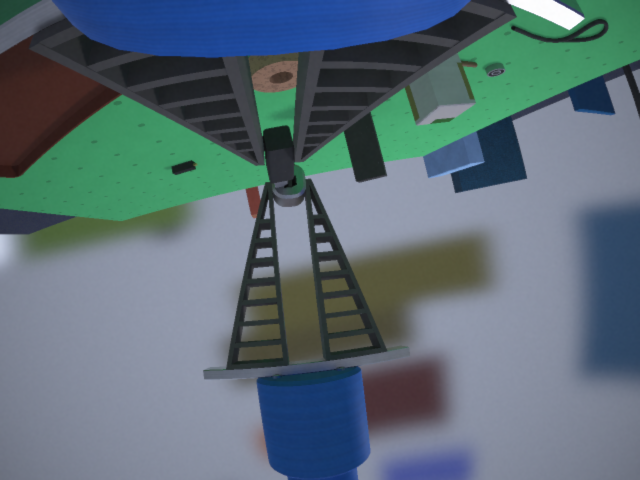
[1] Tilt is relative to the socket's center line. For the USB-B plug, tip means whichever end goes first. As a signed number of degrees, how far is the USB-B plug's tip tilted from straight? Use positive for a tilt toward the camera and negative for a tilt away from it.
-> +2°
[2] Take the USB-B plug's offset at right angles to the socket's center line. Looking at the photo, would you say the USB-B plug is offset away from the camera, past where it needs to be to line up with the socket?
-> No
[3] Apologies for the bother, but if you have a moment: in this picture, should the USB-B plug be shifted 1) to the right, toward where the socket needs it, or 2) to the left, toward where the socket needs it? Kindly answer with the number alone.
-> 1
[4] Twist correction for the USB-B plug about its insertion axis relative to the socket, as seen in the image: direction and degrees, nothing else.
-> clockwise 8°
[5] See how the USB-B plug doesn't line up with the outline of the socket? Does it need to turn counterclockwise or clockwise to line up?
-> clockwise
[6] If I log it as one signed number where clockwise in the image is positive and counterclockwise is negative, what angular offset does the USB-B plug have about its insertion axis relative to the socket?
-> -8°
